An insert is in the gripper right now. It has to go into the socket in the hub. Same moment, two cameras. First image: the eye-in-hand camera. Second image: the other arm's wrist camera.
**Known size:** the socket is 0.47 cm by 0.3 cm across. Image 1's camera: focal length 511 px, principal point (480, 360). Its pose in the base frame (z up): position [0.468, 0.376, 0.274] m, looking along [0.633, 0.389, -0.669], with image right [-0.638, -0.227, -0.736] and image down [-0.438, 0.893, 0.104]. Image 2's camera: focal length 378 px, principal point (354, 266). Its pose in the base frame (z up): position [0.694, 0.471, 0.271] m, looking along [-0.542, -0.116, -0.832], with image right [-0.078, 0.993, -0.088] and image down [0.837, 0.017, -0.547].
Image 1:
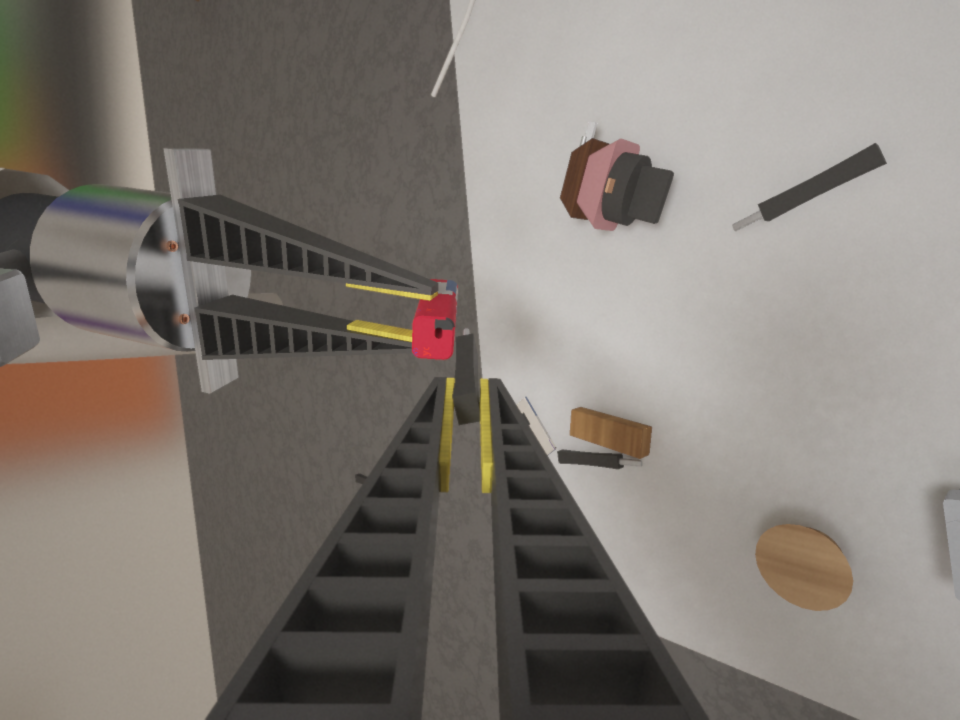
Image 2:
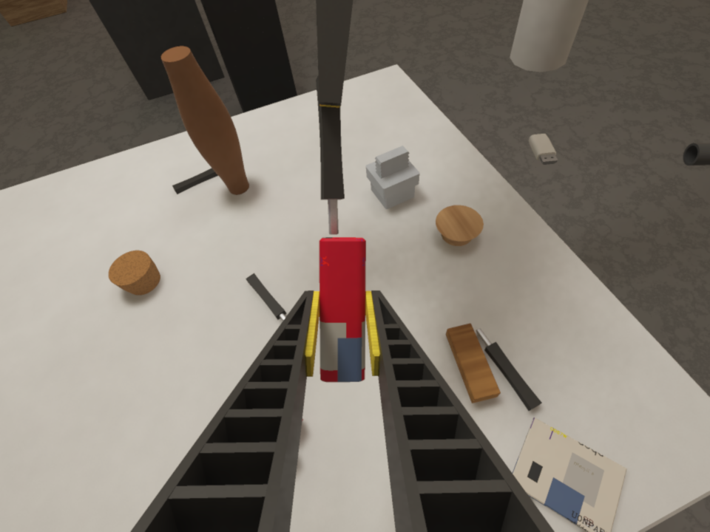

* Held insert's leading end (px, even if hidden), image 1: (466, 333)
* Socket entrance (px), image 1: (438, 333)
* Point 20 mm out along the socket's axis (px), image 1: (435, 353)
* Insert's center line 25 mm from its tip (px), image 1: (467, 357)
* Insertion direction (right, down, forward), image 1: [-0.02, -0.40, 0.92]
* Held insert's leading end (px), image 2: (333, 234)
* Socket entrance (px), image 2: (336, 237)
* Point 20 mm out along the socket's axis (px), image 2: (335, 185)
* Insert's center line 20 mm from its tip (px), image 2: (332, 185)
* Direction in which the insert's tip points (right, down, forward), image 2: [0.03, 0.99, 0.12]
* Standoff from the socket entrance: 0.9 mm
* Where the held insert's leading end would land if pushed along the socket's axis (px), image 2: (333, 236)
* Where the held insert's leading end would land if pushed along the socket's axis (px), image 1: (466, 332)
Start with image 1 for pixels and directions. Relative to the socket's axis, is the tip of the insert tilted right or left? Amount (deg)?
0°
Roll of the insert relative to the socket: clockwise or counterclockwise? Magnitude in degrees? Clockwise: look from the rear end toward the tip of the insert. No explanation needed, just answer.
15° counterclockwise
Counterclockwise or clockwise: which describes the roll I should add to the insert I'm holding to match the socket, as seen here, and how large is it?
Clockwise, 15°.
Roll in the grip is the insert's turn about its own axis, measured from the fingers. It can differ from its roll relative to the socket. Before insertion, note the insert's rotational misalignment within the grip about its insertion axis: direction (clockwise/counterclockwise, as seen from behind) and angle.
Counterclockwise, 13°
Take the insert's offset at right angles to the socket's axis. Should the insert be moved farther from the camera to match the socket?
Yes
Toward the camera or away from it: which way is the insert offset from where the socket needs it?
Toward
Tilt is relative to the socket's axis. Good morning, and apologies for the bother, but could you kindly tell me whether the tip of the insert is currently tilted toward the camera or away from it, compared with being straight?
Away
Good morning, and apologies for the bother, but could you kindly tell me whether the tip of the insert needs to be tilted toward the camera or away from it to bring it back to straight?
Toward
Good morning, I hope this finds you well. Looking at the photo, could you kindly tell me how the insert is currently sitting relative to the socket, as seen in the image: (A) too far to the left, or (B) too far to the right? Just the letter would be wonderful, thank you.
B
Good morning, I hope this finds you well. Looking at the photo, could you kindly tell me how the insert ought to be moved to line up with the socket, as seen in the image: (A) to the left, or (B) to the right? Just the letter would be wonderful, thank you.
A
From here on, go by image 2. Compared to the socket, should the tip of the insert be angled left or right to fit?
Left.
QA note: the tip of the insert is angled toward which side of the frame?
Right
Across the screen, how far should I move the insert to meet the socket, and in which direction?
0.9 mm to the right
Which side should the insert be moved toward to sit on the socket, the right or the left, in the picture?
right
